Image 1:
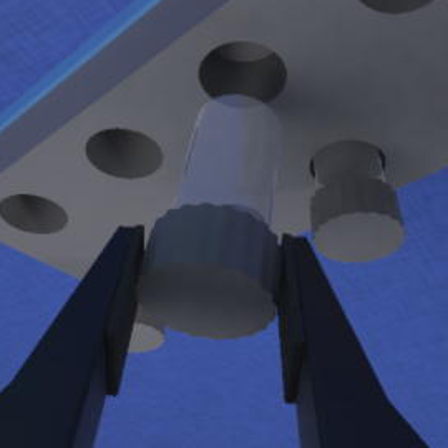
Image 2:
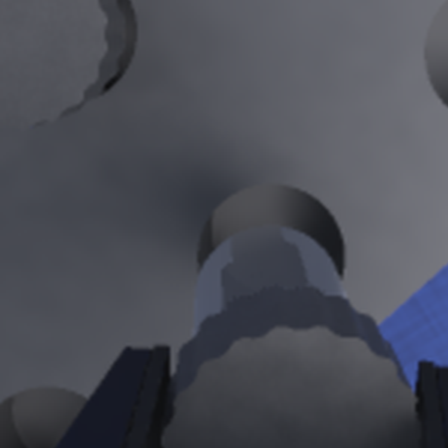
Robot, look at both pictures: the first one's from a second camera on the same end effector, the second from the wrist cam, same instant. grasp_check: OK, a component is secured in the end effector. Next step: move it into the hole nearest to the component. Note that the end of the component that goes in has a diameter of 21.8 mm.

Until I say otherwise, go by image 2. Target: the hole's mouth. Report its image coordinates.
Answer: (271, 256)

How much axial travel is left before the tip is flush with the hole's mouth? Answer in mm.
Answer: 19.9 mm

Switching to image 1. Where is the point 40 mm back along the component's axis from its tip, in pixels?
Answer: (213, 260)

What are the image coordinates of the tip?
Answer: (239, 124)

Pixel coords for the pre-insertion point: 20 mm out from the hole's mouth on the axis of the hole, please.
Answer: (241, 127)

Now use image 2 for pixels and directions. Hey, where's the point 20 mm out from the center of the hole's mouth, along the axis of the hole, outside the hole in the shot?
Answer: (265, 288)

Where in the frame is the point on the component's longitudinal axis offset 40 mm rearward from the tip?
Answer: (288, 412)

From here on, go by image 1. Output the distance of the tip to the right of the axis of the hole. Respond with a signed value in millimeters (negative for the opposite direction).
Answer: -0.4

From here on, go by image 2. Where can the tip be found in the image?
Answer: (267, 294)

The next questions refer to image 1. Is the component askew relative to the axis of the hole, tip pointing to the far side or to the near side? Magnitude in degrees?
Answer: Far side, 3 deg

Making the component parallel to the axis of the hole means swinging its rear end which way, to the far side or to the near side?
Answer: Far side

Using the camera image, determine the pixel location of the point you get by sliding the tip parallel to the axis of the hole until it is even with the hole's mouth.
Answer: (241, 74)

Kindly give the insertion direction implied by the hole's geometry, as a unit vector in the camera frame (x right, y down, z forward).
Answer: [0.01, -0.67, 0.74]

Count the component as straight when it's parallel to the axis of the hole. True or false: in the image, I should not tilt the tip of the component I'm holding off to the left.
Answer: False

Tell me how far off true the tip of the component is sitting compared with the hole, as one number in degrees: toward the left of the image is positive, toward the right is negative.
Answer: -6°

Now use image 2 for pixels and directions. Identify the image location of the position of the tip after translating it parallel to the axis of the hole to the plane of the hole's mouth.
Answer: (273, 261)

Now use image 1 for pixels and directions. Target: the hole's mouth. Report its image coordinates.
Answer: (242, 76)

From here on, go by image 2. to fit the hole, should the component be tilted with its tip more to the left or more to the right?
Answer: right

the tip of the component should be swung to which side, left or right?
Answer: right

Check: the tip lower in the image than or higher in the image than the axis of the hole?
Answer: Lower

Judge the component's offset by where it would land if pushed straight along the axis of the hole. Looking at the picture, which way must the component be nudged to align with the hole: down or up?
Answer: Up
